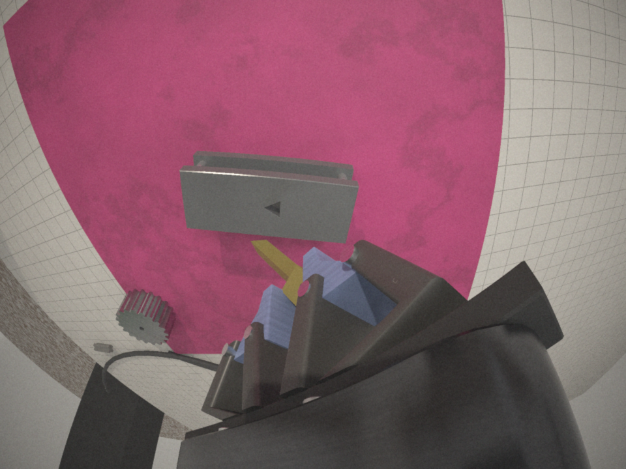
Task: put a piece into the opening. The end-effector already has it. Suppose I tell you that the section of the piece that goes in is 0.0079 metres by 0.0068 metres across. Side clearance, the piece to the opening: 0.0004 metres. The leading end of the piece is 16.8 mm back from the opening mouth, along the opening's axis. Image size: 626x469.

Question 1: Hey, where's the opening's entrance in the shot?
(274, 208)

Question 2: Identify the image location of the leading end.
(258, 245)

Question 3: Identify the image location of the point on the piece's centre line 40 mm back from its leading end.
(298, 280)

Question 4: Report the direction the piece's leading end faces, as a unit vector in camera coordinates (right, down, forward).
[-0.50, -0.30, 0.81]

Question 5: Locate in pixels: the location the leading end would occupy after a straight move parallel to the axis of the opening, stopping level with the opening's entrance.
(263, 224)

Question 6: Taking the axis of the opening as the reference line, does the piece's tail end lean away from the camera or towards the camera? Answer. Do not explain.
Towards

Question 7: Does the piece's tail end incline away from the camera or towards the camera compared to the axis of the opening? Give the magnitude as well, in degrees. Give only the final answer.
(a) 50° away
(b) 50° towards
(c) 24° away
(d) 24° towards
d

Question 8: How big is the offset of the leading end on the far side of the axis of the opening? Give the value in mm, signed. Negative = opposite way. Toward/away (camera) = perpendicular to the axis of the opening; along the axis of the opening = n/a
10.8

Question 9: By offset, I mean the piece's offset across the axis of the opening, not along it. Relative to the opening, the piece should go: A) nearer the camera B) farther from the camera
A

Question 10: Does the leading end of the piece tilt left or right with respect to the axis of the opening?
Left

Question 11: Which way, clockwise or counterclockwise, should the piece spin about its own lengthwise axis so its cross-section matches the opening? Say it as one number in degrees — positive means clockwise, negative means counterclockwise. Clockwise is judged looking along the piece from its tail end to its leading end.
-34

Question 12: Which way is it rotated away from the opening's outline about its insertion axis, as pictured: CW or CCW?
CW
